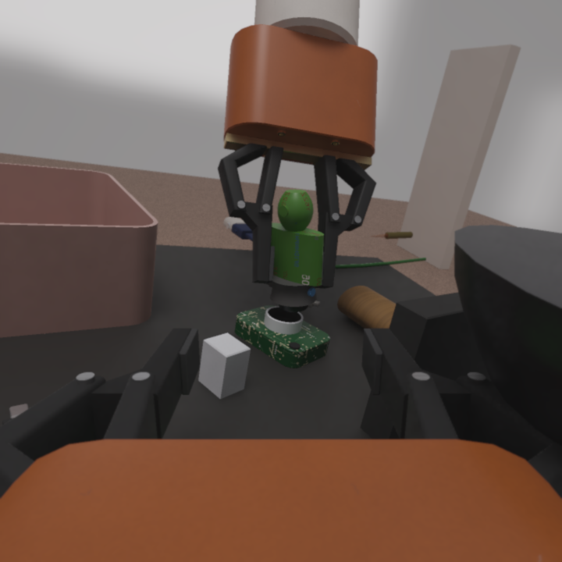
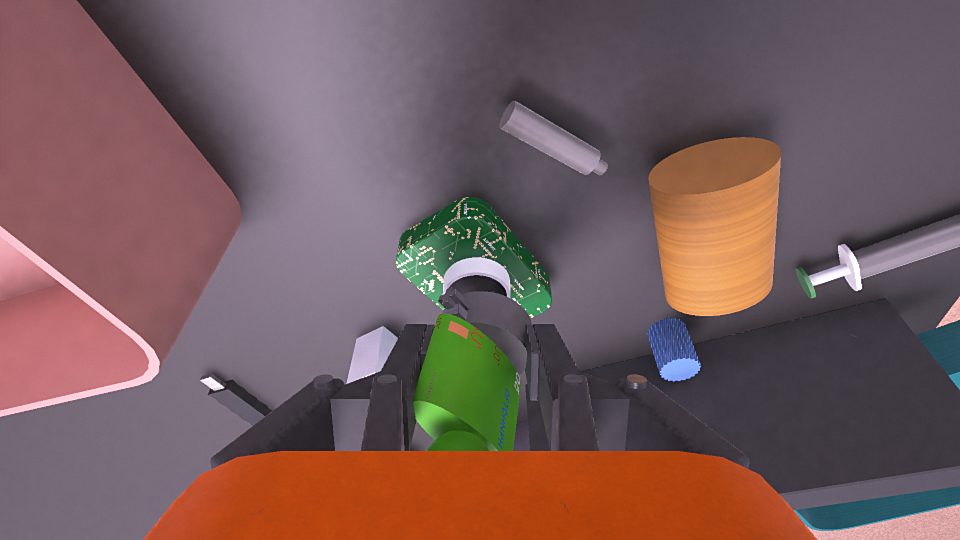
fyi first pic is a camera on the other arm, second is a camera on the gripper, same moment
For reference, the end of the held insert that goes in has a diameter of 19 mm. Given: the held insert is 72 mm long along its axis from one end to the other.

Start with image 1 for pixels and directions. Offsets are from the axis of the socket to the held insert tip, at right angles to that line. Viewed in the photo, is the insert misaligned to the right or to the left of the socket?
Right

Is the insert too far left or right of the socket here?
right

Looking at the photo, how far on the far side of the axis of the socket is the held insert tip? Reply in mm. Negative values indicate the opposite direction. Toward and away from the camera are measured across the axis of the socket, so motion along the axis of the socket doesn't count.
2

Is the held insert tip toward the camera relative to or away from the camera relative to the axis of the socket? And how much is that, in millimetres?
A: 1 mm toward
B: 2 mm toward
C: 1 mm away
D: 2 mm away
D

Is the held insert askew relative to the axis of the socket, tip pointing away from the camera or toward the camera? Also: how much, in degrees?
away, 1.5°

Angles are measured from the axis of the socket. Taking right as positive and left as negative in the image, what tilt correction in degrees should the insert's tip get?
-9.2°

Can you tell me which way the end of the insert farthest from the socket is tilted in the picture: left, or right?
Left
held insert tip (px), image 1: [293, 306]
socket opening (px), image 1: [284, 314]
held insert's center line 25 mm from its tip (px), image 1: [294, 269]
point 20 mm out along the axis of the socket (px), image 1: [290, 285]
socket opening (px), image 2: [476, 297]
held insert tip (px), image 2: [490, 309]
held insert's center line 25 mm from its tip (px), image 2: [478, 367]
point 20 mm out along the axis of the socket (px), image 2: [476, 341]
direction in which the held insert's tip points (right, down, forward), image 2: [0.16, -0.66, 0.73]
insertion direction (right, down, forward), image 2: [0.00, -0.69, 0.72]
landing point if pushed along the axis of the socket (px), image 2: [489, 296]
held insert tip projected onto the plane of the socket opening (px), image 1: [291, 314]

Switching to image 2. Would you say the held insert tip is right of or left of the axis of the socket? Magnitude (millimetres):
right, 5 mm

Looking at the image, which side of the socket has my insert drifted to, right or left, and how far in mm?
Right, 5 mm
